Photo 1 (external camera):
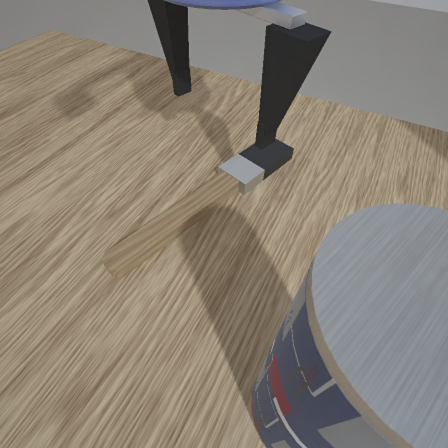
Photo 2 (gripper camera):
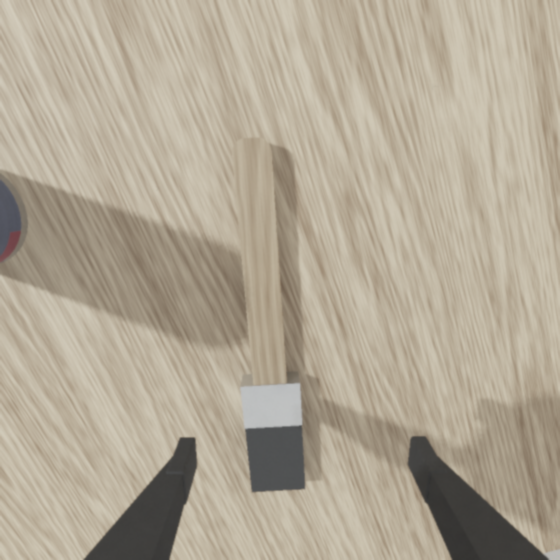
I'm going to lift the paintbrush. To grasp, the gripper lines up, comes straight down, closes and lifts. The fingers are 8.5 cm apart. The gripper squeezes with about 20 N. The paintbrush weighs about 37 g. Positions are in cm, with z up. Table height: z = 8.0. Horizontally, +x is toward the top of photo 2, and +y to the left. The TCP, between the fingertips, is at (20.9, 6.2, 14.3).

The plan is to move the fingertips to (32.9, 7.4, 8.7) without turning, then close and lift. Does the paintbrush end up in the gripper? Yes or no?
Yes
